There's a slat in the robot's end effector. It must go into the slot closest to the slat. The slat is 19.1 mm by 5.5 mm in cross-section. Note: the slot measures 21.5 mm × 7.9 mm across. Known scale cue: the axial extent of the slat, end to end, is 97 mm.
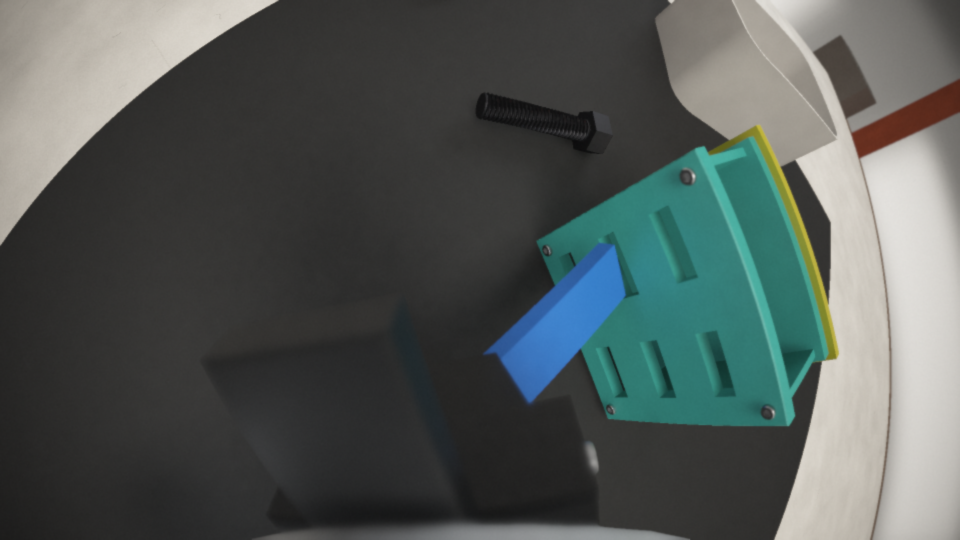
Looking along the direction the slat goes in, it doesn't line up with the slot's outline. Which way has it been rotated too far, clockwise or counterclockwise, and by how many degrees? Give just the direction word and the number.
clockwise 27.0
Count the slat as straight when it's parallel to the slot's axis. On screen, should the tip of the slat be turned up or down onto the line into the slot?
down
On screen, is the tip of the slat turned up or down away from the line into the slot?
up
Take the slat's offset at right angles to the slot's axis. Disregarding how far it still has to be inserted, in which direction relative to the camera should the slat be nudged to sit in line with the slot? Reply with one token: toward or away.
away
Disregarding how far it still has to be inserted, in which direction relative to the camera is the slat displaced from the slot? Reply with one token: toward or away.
toward
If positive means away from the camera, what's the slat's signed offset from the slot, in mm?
-1.7 mm
